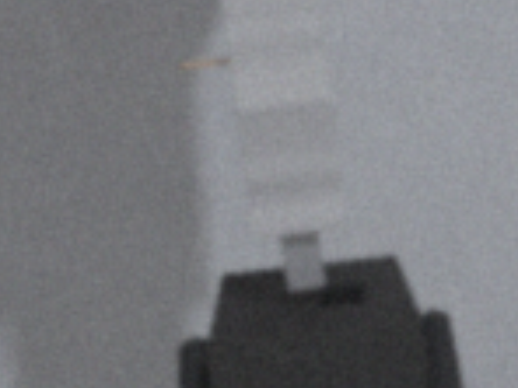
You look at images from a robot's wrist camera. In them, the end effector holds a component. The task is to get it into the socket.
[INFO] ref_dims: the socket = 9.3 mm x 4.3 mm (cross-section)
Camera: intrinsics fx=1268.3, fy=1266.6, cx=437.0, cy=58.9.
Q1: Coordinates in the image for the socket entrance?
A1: (341, 293)

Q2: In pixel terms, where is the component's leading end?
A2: (304, 279)

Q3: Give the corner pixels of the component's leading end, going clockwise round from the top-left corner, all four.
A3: (285, 273), (317, 268), (324, 286), (290, 291)

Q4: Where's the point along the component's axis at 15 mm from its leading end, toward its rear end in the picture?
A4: (287, 143)

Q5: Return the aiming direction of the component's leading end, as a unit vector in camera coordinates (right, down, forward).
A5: [0.11, 0.99, 0.09]

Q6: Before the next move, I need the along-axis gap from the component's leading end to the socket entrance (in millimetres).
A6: 2

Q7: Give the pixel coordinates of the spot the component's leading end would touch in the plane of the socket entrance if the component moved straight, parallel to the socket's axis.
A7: (306, 299)

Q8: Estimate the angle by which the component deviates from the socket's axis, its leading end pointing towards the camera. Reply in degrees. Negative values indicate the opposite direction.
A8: -1

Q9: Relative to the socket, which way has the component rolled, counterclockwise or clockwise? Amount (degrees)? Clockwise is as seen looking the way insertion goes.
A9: 3° counterclockwise

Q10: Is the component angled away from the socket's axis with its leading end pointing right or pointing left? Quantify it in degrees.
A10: 2° right

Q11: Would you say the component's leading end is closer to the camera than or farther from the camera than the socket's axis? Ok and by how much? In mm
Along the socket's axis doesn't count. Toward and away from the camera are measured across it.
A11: 1 mm closer

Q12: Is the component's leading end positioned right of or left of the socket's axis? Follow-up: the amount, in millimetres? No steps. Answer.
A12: 4 mm left

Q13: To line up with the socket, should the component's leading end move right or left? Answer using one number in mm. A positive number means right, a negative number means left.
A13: 4
